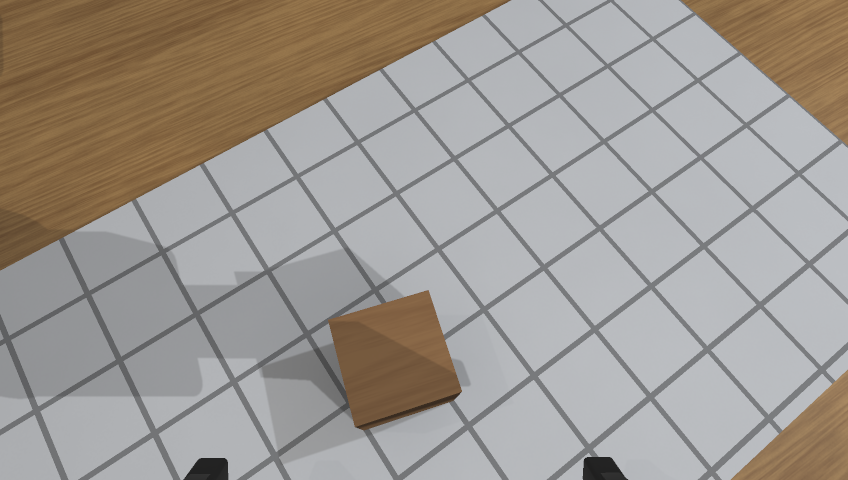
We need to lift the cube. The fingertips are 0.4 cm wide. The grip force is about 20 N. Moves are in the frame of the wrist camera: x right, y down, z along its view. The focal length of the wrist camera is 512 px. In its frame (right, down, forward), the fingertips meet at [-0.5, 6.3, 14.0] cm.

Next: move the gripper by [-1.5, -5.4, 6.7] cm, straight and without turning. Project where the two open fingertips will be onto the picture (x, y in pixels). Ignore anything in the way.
[254, 261] and [494, 263]

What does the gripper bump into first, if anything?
The table

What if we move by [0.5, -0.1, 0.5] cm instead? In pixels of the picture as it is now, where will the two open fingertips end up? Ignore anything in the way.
[252, 459] and [593, 458]

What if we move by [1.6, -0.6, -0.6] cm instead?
[280, 454] and [648, 453]

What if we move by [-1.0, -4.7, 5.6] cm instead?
[259, 280] and [512, 281]

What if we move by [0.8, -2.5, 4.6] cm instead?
[299, 344] and [565, 345]

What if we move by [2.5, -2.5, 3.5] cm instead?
[341, 350] and [622, 351]

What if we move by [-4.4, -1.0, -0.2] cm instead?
[63, 435] and [425, 434]

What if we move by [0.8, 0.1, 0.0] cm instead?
[257, 472] and [610, 471]
